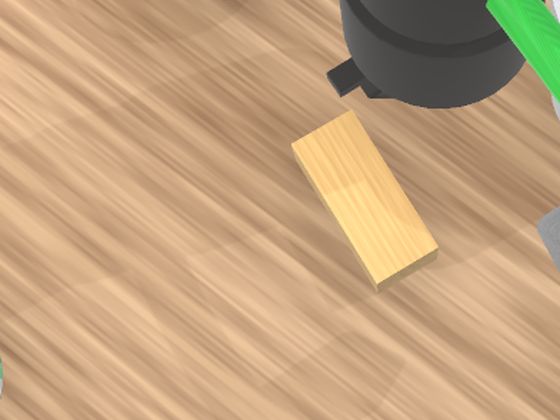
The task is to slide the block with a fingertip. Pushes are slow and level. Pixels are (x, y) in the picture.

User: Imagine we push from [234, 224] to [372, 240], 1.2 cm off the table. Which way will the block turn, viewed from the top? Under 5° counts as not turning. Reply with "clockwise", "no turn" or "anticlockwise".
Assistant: anticlockwise
